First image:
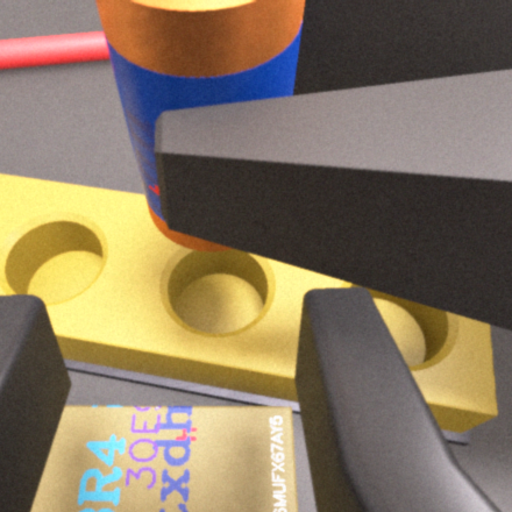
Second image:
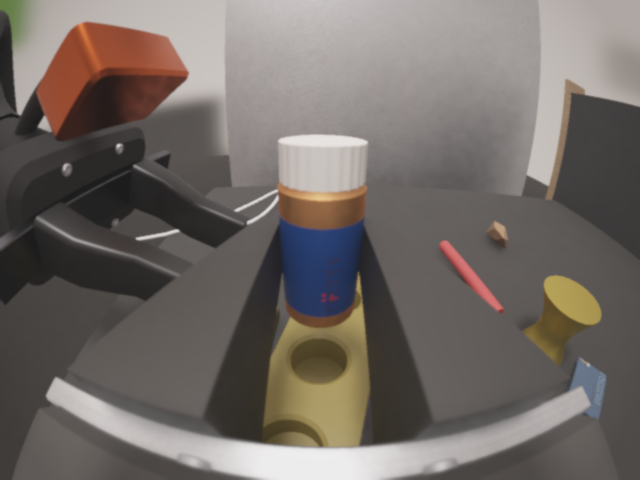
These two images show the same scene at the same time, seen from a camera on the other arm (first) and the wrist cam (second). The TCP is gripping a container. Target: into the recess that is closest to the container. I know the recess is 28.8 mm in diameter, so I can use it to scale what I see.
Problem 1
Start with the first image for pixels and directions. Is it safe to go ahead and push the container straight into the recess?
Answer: Yes. It's lined up and straight, so guide it straight in.
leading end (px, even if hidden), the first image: (213, 203)
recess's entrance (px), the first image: (217, 283)
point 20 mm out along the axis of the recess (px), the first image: (215, 244)
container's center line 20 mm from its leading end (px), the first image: (209, 132)
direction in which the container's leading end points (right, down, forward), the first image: [0.01, 0.49, 0.87]
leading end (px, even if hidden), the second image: (319, 306)
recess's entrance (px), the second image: (319, 357)
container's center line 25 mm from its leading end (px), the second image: (320, 254)
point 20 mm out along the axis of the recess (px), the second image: (319, 331)
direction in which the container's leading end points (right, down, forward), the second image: [-0.01, 0.87, 0.49]
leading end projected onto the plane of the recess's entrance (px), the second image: (319, 357)
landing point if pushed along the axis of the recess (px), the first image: (217, 283)
